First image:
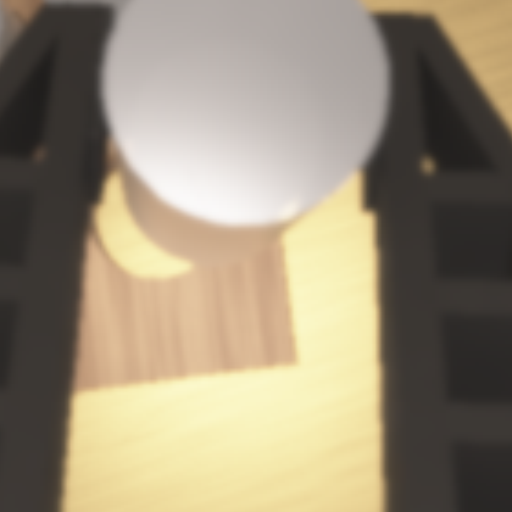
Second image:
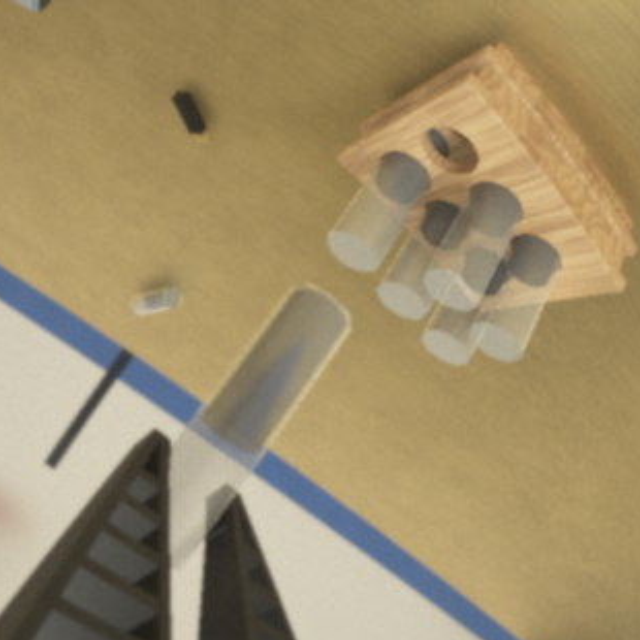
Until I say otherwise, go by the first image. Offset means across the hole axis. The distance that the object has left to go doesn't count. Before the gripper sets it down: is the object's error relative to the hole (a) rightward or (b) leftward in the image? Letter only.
a
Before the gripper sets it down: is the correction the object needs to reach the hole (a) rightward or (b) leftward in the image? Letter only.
b
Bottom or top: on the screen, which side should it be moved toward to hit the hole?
top
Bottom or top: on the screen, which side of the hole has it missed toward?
bottom
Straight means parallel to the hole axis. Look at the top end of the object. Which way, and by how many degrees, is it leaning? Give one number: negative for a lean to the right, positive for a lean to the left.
-2°
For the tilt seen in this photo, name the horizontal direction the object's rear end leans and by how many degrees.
Right, 2°
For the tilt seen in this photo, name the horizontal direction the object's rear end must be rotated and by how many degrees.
Left, 2°
